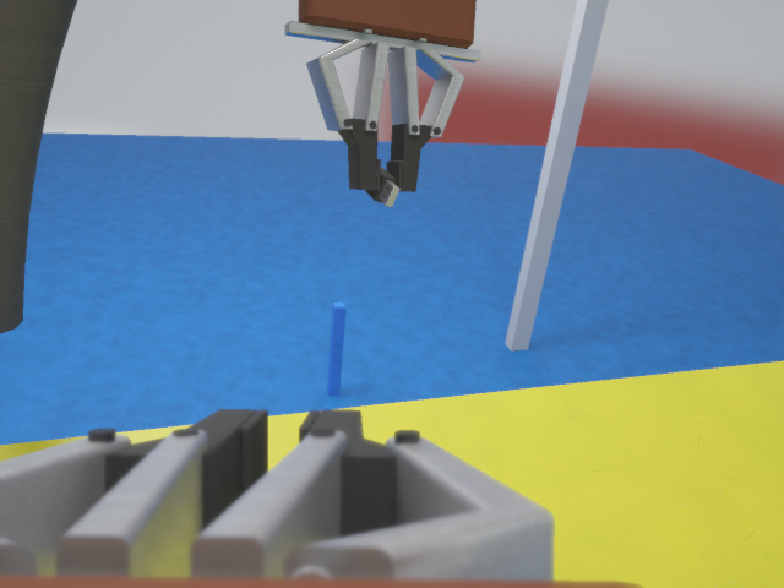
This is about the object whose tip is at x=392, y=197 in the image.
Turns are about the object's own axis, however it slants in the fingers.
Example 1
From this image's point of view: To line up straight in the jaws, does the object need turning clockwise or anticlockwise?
Anticlockwise
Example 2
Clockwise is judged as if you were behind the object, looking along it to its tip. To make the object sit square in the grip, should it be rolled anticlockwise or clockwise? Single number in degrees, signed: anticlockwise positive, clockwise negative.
-15
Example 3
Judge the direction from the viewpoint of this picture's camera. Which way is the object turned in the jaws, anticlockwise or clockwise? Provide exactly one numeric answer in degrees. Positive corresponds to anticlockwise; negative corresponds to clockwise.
-15
